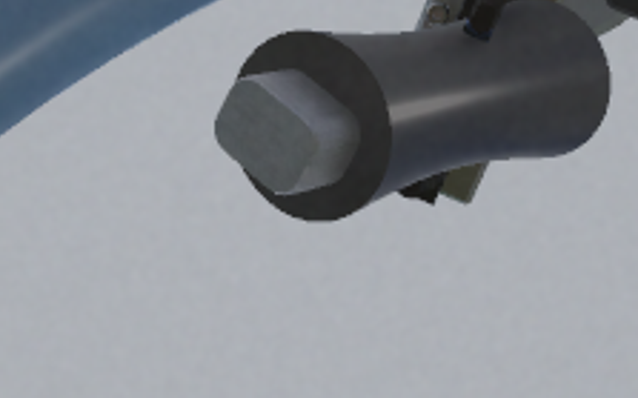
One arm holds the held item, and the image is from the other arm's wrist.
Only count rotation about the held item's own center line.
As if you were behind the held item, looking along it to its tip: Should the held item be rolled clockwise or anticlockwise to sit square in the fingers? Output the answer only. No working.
clockwise
